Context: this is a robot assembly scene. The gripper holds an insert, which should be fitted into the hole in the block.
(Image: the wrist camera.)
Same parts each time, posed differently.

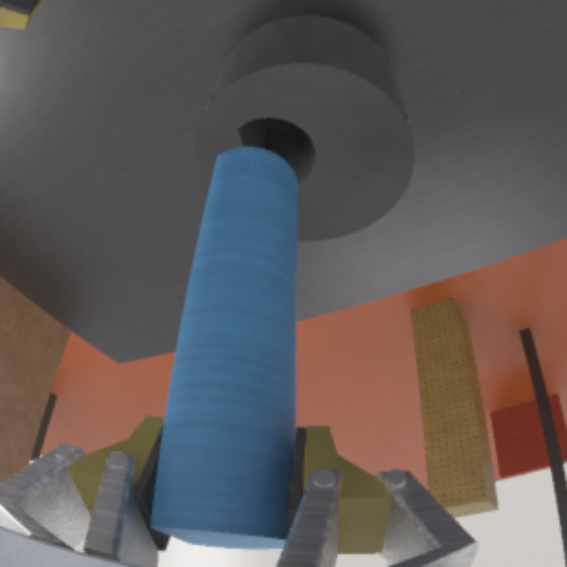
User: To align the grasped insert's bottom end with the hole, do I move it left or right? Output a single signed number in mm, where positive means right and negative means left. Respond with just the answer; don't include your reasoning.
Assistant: +6.6

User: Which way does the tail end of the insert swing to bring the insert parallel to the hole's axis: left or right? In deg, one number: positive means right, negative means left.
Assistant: -2
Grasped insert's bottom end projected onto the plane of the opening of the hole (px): [256, 156]

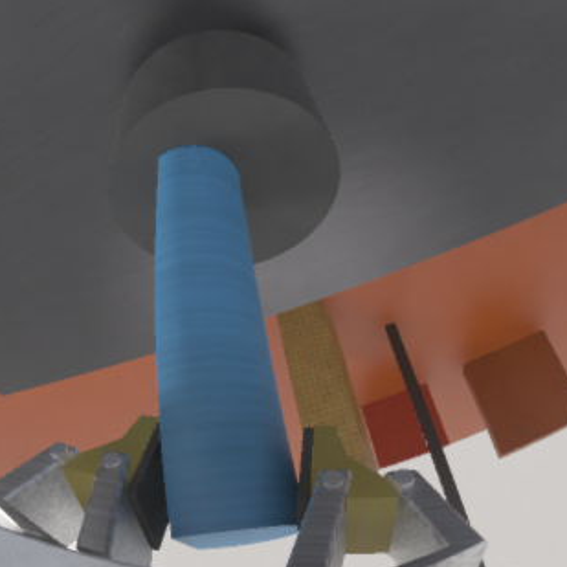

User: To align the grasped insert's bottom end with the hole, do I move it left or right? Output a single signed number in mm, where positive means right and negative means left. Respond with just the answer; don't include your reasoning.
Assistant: 0.0

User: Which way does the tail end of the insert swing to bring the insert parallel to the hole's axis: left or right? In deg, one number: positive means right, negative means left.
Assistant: 0
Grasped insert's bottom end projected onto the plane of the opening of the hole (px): [192, 184]

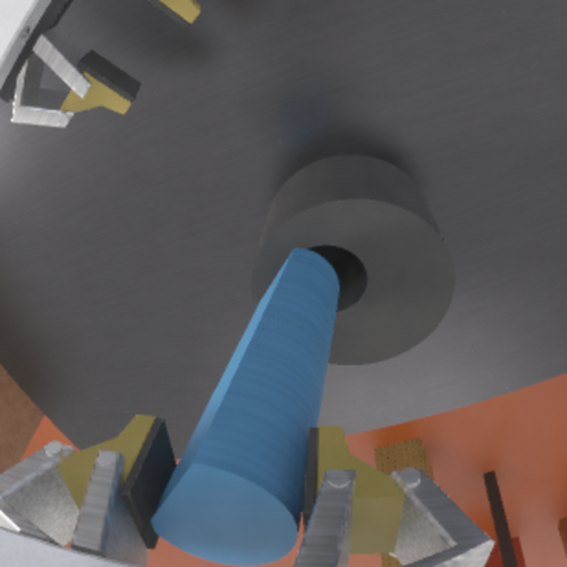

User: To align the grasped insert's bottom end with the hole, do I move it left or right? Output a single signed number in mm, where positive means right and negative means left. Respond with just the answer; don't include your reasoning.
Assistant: +13.5

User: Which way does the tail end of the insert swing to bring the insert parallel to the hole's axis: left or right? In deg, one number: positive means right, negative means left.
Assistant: +5
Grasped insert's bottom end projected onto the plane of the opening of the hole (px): [298, 281]
